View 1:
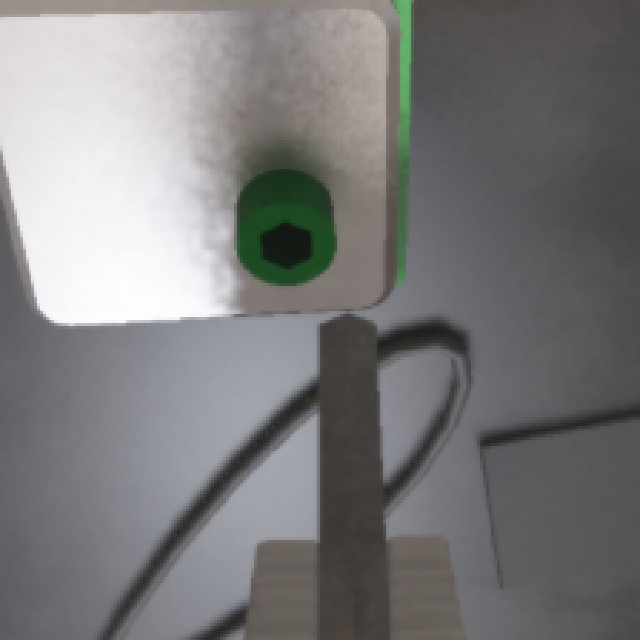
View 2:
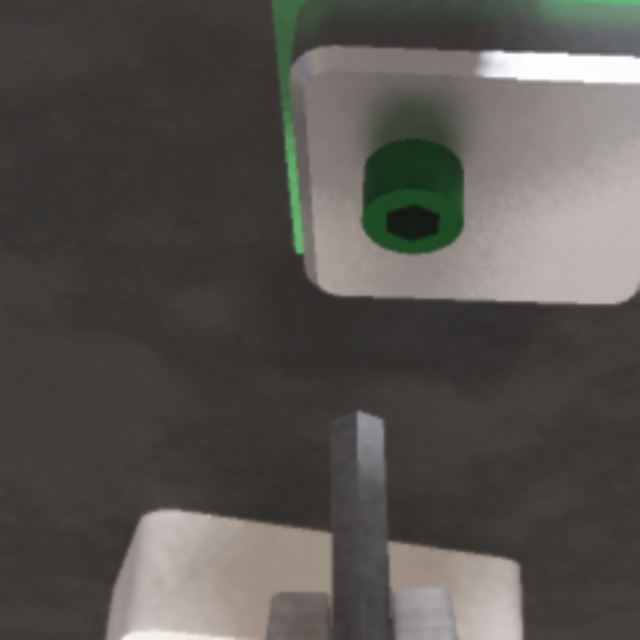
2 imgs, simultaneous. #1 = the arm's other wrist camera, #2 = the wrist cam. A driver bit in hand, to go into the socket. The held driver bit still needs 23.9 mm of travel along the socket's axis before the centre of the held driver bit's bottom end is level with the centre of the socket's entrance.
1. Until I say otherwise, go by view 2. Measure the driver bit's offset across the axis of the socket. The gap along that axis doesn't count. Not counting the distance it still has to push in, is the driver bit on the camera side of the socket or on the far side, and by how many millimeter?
On the far side, 6 mm.

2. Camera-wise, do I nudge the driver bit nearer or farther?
nearer

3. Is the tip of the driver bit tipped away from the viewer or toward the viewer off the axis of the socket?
Away

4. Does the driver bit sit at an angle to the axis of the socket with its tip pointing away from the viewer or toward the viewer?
Away

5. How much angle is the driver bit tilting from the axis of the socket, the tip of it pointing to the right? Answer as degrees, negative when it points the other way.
-3
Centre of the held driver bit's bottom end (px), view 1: (347, 331)
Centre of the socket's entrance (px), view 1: (286, 245)
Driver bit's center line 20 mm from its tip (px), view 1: (351, 503)
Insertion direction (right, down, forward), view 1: [-0.12, -0.64, 0.76]
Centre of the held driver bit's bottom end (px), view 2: (357, 426)
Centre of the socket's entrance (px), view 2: (412, 223)
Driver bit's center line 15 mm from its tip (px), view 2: (359, 541)
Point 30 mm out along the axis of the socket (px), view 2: (409, 453)
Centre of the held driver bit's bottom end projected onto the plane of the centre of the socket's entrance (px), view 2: (364, 252)
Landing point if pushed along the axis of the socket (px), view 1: (333, 200)
